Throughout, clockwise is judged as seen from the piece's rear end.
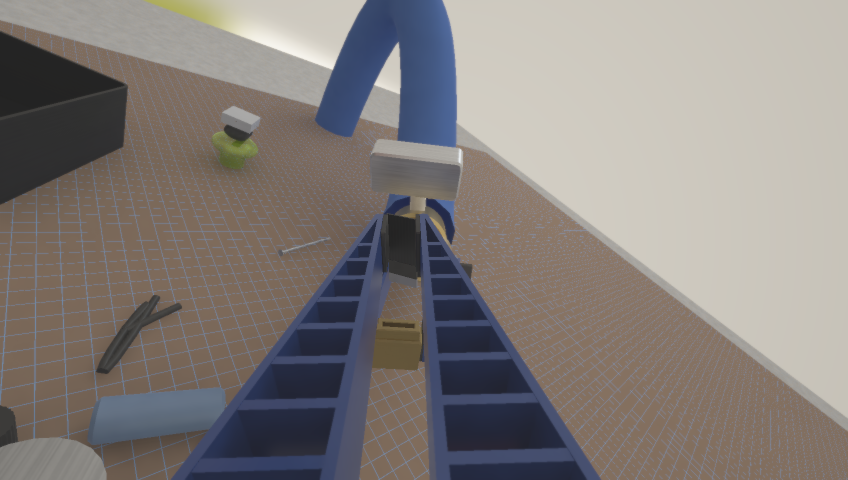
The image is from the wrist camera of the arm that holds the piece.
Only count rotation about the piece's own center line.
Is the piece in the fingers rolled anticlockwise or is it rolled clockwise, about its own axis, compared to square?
clockwise
